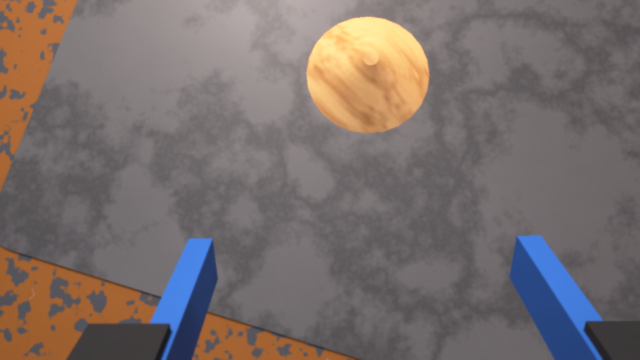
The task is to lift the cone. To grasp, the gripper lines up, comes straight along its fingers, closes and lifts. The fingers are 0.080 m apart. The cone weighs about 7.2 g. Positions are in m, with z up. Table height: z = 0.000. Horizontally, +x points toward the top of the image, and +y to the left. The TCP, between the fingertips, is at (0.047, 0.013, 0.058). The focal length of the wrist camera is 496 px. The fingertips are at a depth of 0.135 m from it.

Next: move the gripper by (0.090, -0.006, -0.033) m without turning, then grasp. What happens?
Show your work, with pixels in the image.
Open fingertips: (260, 9) and (479, 5)
Their height above the table: 0.026 m
Way in: clear.
Between the pads: nothing. They close 0.010 m to the side of it.
Answer: The fingers miss it, and close on air.
